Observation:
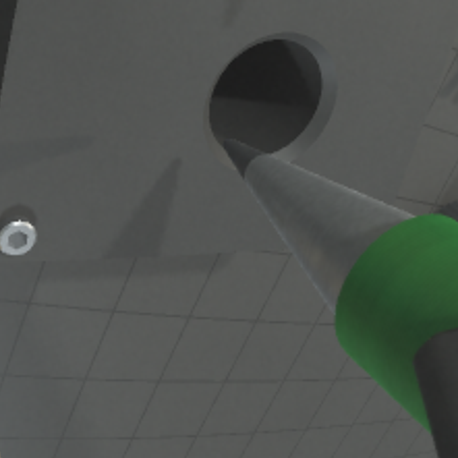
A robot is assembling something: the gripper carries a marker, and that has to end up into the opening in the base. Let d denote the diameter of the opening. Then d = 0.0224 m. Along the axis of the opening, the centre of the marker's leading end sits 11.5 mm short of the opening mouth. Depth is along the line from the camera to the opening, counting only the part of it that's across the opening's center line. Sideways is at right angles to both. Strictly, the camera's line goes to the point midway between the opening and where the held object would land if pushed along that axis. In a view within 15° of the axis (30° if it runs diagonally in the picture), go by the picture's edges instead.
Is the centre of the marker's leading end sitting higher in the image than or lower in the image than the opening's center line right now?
Lower
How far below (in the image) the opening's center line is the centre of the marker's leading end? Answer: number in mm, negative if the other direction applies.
9
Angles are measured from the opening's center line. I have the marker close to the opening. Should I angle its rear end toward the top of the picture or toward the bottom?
Bottom
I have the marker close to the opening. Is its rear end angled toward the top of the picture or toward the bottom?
Top
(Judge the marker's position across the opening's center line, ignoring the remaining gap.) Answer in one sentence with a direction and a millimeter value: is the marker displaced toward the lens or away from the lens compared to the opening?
It is displaced 11 mm toward the lens.
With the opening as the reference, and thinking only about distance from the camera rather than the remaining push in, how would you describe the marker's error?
Closer to the camera than the target
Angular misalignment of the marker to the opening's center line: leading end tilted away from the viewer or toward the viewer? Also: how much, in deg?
Away, 5.6°
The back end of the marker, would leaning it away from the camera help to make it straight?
Yes
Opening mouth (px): (273, 105)
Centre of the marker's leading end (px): (228, 144)
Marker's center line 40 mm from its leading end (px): (386, 274)
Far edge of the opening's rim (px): (307, 138)
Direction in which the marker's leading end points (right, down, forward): [-0.52, -0.32, 0.79]
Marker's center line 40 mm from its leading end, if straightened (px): (389, 303)
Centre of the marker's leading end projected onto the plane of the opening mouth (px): (196, 111)
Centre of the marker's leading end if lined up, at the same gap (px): (308, 135)
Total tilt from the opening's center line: 6.5°
